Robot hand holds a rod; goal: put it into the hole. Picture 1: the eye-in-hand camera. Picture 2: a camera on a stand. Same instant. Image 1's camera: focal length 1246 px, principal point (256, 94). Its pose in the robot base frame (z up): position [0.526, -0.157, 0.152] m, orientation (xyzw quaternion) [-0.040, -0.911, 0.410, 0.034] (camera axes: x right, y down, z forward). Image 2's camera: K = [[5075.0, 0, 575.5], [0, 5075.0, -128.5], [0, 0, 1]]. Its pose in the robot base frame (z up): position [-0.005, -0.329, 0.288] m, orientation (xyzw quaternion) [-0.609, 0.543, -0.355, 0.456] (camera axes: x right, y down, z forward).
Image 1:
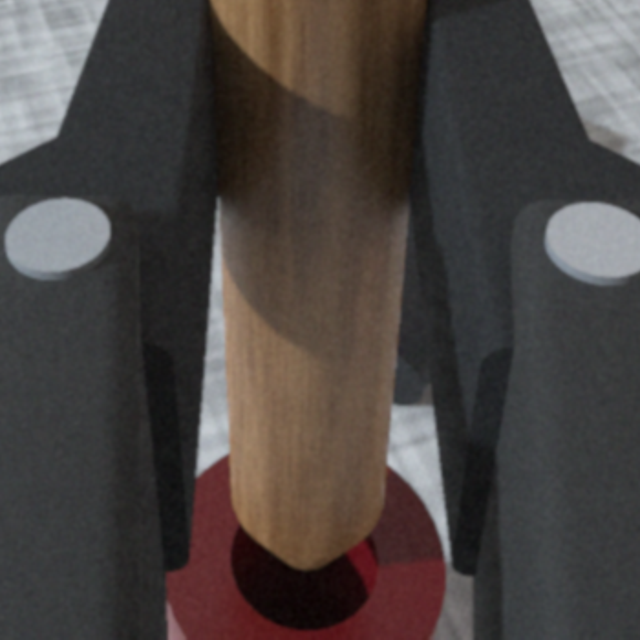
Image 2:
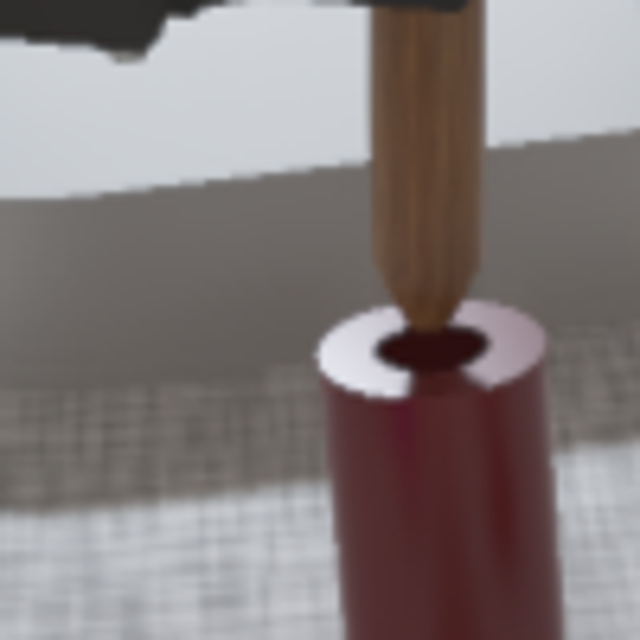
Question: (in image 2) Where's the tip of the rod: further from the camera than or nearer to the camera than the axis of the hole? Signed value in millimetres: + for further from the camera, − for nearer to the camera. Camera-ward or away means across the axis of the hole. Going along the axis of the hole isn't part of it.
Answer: 0.1

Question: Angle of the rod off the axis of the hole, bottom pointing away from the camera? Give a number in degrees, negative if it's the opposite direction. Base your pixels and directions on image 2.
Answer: -1

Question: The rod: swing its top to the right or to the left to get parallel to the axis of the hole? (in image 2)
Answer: left
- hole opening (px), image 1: (304, 558)
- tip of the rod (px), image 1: (306, 541)
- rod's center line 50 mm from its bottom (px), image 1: (315, 106)
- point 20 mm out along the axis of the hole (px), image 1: (317, 434)
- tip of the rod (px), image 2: (428, 320)
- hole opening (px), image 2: (432, 347)
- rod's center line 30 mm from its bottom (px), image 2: (428, 73)
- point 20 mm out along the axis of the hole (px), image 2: (419, 186)
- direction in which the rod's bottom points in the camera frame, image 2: [-0.01, 0.95, 0.31]
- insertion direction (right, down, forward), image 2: [0.06, 0.94, 0.33]
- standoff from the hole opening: 3.4 mm
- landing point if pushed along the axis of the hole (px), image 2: (430, 347)
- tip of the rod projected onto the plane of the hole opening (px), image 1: (304, 560)
